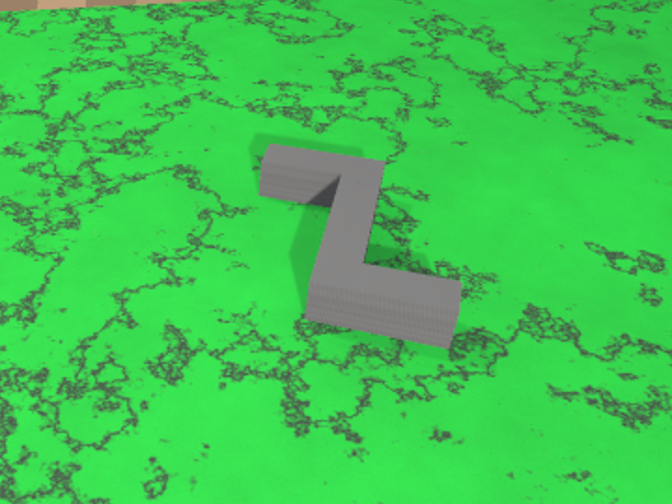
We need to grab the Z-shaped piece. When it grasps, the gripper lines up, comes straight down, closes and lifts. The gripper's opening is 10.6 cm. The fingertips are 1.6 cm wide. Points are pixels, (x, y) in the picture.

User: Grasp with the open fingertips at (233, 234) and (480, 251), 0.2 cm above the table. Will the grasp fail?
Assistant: No
